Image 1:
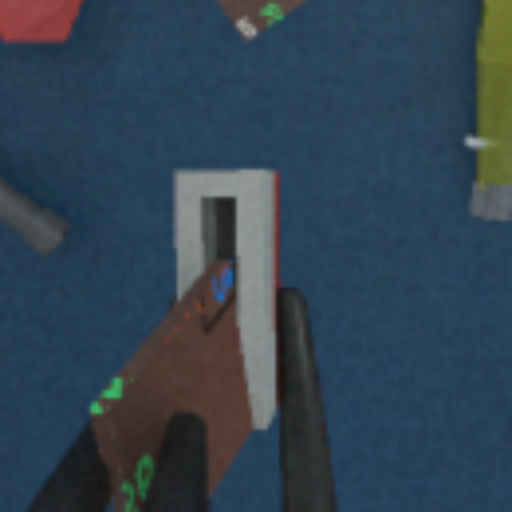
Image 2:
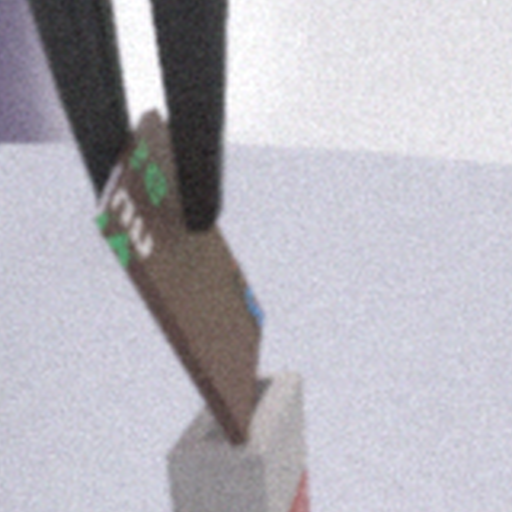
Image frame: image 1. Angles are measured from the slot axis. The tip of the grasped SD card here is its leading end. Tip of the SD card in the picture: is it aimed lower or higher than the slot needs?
higher

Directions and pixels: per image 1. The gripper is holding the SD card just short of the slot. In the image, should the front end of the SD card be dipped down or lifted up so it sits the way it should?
down

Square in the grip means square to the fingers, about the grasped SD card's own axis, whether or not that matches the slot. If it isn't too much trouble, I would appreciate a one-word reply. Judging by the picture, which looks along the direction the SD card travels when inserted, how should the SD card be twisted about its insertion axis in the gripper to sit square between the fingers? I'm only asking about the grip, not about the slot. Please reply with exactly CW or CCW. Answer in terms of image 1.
CW

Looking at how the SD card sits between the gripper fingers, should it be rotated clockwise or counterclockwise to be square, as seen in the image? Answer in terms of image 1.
Clockwise

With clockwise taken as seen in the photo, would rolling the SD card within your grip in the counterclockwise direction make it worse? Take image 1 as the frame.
Yes

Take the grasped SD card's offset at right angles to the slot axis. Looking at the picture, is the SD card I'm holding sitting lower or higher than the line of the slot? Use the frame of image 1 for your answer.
lower

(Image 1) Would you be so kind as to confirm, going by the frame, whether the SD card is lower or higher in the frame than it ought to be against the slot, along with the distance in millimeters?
Lower, 5 mm

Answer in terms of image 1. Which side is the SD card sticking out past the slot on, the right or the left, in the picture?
right

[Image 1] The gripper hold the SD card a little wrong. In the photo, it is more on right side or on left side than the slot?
Right side

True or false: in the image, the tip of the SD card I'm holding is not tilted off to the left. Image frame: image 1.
True

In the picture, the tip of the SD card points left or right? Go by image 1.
right

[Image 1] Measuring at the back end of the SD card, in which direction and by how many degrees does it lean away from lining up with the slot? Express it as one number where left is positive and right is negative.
+16°
